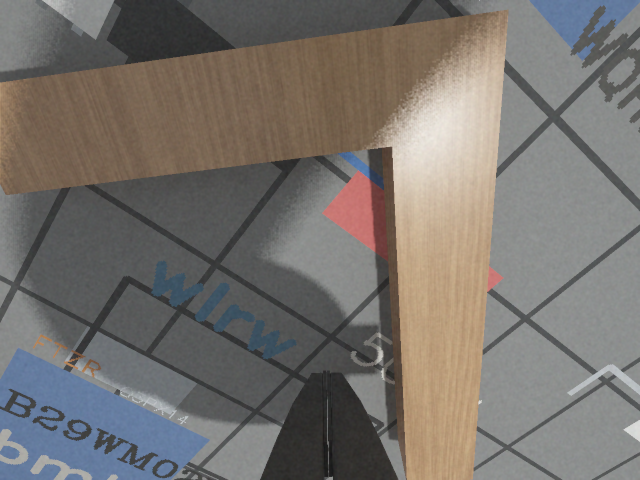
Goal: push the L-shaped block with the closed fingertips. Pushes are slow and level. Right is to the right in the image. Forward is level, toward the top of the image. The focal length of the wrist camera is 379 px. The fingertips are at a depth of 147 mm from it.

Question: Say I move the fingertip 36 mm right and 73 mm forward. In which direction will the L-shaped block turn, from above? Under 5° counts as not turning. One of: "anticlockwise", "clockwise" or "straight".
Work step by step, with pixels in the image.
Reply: The push goes from (326, 387) to (448, 213).
In the image, it goes mostly up.
The center of mass is at (353, 238).
The push's line passes right of the center of mass.
Pushing up, right of the center of mass, turns it counterclockwise.
Answer: anticlockwise
